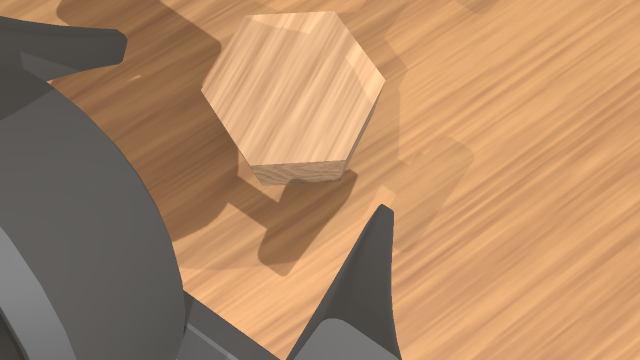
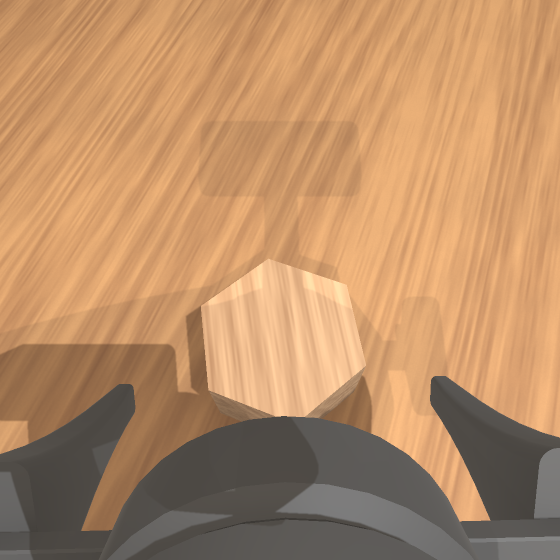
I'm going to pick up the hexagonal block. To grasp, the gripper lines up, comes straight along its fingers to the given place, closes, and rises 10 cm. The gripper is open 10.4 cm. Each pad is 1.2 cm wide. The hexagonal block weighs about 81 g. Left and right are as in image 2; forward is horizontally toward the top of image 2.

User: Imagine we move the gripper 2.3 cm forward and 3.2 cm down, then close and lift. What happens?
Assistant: It's held firmly, and lifts cleanly.

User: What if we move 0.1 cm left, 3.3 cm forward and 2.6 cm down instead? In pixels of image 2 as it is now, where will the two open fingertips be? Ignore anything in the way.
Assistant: (158, 335) and (401, 329)

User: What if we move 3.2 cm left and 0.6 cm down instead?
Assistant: (51, 402) and (338, 394)
